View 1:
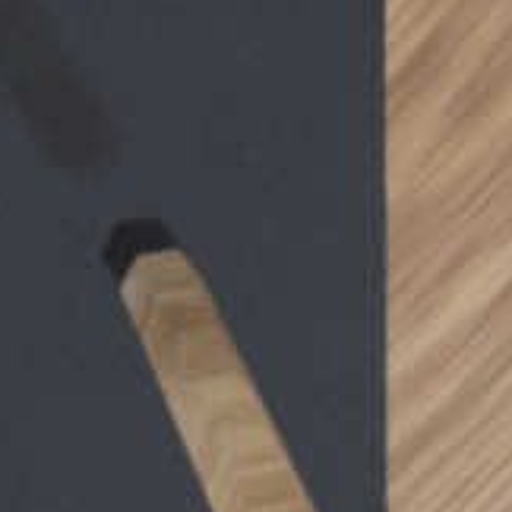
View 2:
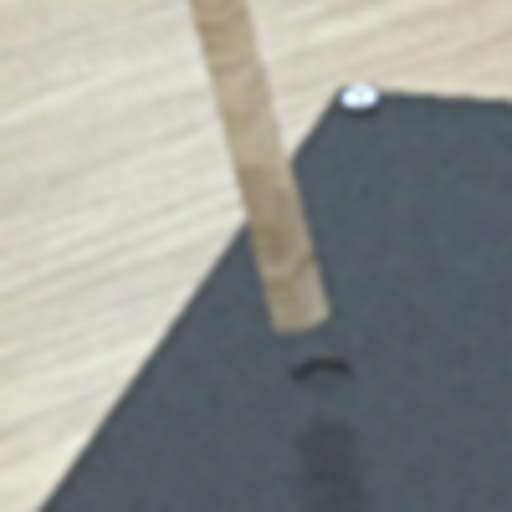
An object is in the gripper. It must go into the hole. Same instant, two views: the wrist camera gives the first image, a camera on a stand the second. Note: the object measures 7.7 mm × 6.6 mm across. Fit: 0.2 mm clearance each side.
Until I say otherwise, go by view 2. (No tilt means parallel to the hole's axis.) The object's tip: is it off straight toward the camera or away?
Toward, by 9°.

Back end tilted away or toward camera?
away

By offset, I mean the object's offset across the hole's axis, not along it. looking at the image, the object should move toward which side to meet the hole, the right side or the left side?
the right side

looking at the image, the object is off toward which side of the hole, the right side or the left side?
the left side

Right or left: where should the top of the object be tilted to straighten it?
right

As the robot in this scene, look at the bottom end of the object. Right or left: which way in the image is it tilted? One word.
right

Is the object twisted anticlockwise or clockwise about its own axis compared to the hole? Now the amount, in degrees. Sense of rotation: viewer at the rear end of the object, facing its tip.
0 deg

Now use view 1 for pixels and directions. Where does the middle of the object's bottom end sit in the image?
(160, 283)

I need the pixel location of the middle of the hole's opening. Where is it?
(141, 254)

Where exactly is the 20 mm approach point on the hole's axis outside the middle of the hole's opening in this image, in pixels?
(152, 344)

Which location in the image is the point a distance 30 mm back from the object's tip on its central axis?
(241, 461)

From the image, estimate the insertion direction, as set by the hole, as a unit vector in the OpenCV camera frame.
[-0.09, -0.52, 0.85]

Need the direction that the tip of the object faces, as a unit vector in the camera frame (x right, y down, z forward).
[-0.25, -0.58, 0.77]

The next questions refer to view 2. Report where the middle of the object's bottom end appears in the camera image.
(300, 316)

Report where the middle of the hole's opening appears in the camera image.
(322, 373)

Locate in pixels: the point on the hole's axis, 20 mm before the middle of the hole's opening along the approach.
(302, 238)

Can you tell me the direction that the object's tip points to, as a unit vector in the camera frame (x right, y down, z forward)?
[0.21, 0.92, 0.33]

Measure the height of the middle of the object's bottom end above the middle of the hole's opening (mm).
9.0 mm

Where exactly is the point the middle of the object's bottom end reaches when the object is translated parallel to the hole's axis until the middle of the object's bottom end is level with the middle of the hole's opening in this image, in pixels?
(309, 376)

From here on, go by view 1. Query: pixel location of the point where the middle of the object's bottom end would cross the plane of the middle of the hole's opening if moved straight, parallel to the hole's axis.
(155, 245)
